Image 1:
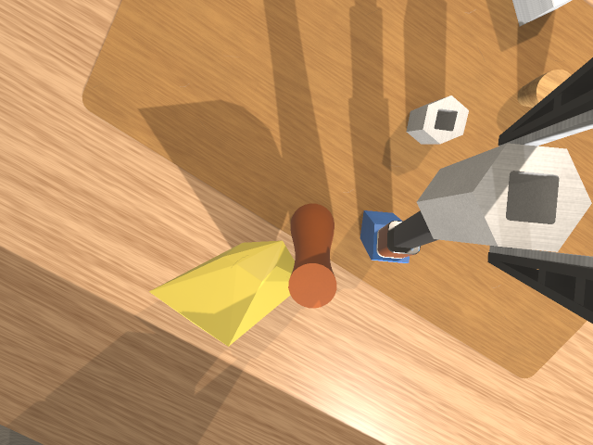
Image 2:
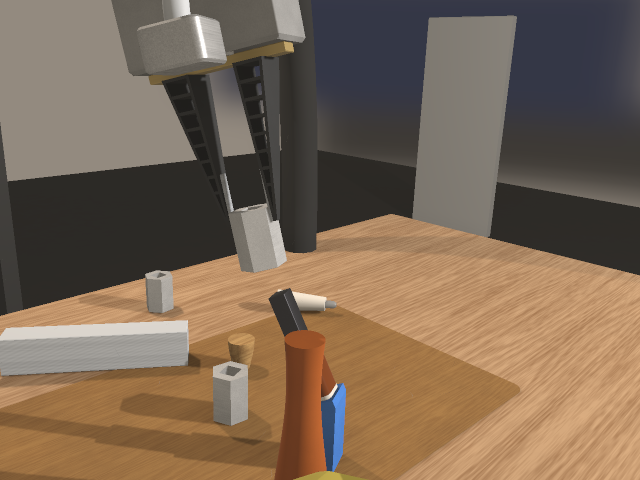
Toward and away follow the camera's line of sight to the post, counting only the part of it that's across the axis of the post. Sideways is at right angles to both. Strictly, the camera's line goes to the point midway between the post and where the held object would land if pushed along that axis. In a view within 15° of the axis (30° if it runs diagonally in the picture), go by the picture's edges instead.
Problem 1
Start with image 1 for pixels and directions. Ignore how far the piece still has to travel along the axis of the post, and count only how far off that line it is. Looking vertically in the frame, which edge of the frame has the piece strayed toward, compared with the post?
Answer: The top edge
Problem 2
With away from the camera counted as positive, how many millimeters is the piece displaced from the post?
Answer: -2.6 mm
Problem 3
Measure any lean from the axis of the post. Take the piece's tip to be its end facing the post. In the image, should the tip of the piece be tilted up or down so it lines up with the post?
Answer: down
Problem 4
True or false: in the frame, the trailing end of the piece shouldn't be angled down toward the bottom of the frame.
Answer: True
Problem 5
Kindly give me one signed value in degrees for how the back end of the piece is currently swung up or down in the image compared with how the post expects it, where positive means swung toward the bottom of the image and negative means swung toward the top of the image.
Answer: +10°
